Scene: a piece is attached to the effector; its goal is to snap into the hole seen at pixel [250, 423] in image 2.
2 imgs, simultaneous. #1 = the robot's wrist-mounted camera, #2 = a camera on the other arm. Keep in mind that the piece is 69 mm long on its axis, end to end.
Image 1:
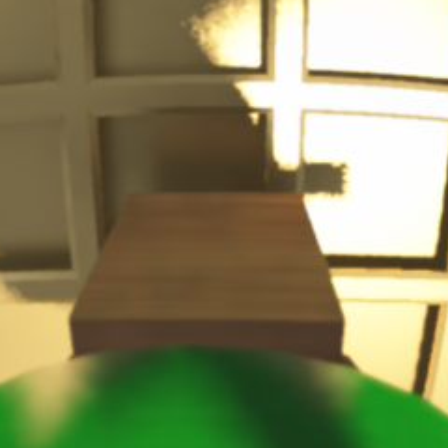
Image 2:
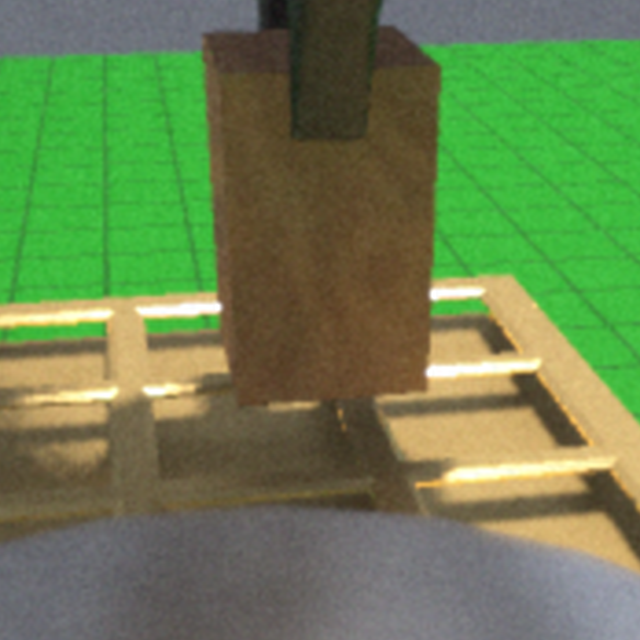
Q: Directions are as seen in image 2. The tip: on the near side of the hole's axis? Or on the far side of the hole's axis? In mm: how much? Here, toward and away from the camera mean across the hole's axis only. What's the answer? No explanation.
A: Far side, 11 mm

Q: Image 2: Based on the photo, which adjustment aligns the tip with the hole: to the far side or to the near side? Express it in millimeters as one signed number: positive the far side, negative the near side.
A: -11

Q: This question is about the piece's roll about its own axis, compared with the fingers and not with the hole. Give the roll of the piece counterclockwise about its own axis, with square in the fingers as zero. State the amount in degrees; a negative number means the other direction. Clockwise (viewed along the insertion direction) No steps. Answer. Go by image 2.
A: 0

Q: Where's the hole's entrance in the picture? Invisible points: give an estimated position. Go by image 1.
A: (182, 195)

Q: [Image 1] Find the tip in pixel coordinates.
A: (216, 271)

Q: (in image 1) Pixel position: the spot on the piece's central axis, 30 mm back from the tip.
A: (213, 324)

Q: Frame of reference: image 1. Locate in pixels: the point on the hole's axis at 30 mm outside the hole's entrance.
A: (174, 234)

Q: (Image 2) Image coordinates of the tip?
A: (318, 361)

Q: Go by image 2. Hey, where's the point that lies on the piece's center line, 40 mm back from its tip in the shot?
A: (316, 189)

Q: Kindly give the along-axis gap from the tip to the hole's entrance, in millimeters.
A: 11 mm

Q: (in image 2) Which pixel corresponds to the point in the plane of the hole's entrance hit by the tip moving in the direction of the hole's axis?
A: (318, 402)

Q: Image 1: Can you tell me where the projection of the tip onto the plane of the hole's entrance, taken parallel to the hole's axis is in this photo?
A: (216, 255)
